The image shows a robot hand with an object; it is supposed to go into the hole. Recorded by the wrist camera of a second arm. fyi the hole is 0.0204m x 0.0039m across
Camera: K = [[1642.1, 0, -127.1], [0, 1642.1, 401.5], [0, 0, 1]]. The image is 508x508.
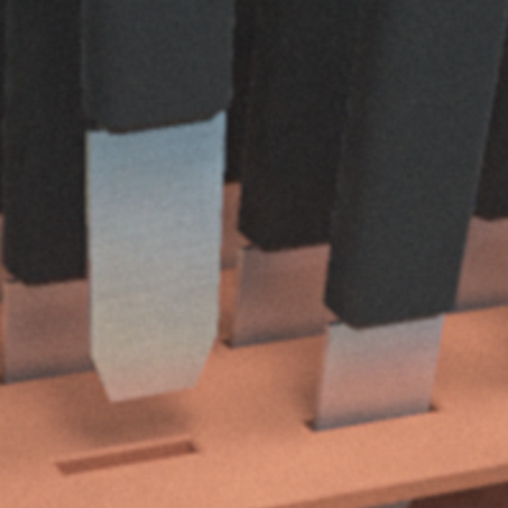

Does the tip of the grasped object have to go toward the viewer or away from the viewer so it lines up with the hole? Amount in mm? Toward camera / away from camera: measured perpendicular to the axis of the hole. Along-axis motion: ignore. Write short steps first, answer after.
Lower end at (152, 393), hole at (127, 454)
Gap along the axis ≈ 8.2 mm
Pushed straight in, it lands at (148, 444)
Its miss has a component of 12.2 px away from the viewer
Scale that way ≈ 3.73 px/mm
Offset = 12.2 / 3.73 = 3.3 mm
=> toward, 3.3 mm
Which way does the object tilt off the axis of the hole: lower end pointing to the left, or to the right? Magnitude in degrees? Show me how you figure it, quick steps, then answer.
Lower end at (152, 393)
50 mm back along its center line: (156, 39)
If it were straight, that would be at (179, 39)
The difference has a component of 22.9 px to the left
At about 8.26 px/mm, that's 22.9 / 8.26 = 2.8 mm
Its back end leans asin(2.8 / 50) = 3° that way, so its lower end points to the right
=> right, 3°
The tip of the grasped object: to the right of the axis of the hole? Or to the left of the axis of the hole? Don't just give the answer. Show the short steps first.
Lower end at (152, 393), hole at (127, 454)
Gap along the axis ≈ 8.2 mm
Pushed straight in, it lands at (148, 444)
Its miss has a component of 19.7 px to the right
Scale that way ≈ 7.25 px/mm
Offset = 19.7 / 7.25 = 2.7 mm
=> right
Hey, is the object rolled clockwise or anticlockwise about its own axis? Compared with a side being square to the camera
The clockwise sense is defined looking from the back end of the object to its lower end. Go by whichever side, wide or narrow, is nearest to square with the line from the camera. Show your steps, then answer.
Across its lower end, its midline runs from (110, 401) to (194, 385)
Square to the camera, that would run from (107, 392) to (197, 393)
So it's rolled about 22° anticlockwise
=> anticlockwise
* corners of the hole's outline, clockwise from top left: (54, 459), (189, 436), (201, 450), (64, 473)
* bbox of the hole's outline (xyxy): [54, 436, 201, 473]
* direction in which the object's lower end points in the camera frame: [0.07, 0.87, 0.49]
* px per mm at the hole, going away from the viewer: 3.8
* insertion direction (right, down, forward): [0.02, 0.87, 0.50]
